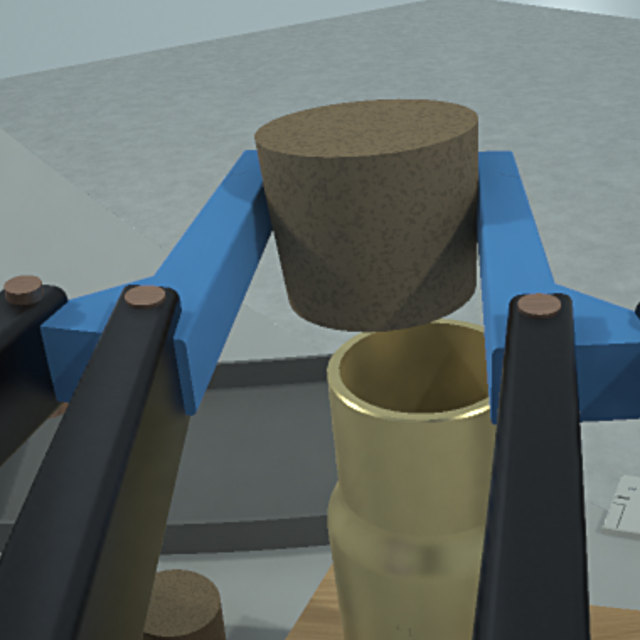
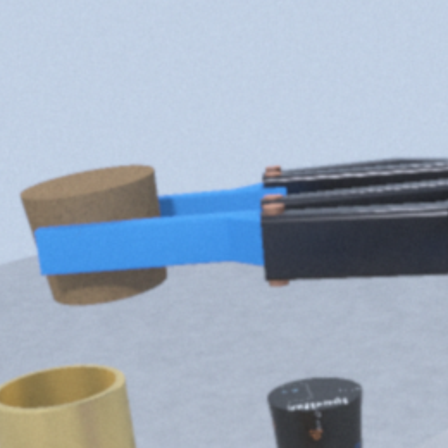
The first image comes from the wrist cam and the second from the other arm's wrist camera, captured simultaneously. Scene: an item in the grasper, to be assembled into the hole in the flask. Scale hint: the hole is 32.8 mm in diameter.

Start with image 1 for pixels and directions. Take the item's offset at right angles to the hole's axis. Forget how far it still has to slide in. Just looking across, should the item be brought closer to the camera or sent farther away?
farther away
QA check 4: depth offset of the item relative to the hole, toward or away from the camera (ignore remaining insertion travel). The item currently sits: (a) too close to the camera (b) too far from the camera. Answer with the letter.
a
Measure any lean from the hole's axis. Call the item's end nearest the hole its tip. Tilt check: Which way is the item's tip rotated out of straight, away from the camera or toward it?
The tip is rotated 3.1° toward the camera.
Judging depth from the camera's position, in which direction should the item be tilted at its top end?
Toward the camera's position
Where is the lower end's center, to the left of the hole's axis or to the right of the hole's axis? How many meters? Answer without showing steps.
Left, 0.007 m
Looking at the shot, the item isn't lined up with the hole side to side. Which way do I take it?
Right
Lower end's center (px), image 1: (382, 289)
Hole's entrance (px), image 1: (425, 364)
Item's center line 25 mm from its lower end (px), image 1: (367, 138)
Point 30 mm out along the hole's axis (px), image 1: (419, 223)
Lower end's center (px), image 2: (110, 286)
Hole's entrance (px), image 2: (56, 386)
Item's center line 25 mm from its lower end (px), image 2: (89, 190)
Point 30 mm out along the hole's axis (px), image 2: (36, 278)
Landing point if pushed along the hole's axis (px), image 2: (126, 385)
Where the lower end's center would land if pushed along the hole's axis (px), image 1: (391, 425)
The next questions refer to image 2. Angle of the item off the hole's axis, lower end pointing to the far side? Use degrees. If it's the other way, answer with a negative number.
1.9
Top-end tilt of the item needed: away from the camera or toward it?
The top end needs tilting 1.9° away from the camera.
